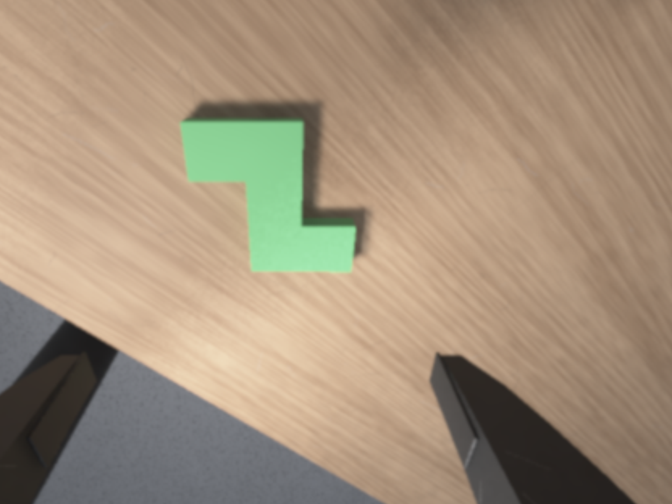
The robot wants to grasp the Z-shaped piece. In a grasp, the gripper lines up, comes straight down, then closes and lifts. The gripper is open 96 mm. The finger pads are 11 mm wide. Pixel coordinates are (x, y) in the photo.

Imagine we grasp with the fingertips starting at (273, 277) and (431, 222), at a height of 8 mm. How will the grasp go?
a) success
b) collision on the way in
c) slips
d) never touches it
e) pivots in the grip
c
